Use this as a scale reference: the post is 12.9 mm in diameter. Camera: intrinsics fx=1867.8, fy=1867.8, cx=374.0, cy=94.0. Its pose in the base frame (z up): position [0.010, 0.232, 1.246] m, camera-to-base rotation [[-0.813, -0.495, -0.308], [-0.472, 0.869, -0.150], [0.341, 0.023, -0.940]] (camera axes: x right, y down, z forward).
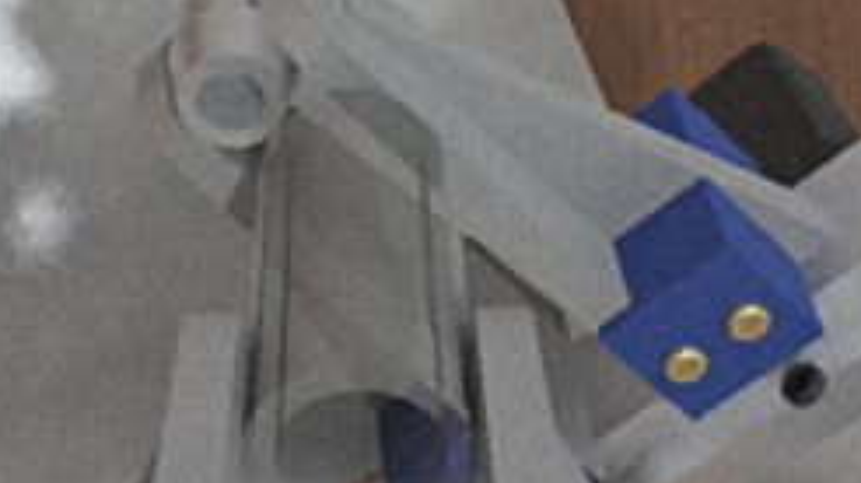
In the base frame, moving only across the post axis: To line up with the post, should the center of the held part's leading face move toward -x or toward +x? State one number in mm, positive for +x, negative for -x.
+14.2
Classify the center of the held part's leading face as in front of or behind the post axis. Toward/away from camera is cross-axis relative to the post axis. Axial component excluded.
behind
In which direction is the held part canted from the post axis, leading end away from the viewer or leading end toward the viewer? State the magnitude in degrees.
0°
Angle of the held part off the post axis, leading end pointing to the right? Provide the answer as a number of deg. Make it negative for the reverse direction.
0
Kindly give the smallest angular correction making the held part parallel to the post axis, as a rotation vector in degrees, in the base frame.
[0, 0, 0]
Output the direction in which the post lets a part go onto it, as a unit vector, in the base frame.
[0.00, -0.57, -0.82]
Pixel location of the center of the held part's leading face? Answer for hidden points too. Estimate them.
(357, 174)
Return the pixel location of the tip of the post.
(231, 101)
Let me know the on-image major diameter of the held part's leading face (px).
194 px
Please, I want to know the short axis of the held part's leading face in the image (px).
161 px
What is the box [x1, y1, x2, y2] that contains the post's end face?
[177, 54, 285, 147]
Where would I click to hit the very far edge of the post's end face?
(230, 147)
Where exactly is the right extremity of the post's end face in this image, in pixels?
(285, 104)
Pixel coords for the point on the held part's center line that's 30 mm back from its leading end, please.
(359, 377)
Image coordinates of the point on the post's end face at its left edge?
(177, 99)
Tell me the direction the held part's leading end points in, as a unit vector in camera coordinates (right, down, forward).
[-0.01, -0.51, 0.86]
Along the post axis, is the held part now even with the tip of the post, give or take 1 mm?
yes
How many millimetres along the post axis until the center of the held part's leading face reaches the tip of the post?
0.2 mm
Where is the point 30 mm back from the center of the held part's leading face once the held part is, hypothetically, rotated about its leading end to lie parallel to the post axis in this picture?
(359, 377)
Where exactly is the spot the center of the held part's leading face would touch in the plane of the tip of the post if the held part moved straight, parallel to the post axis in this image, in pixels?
(357, 173)
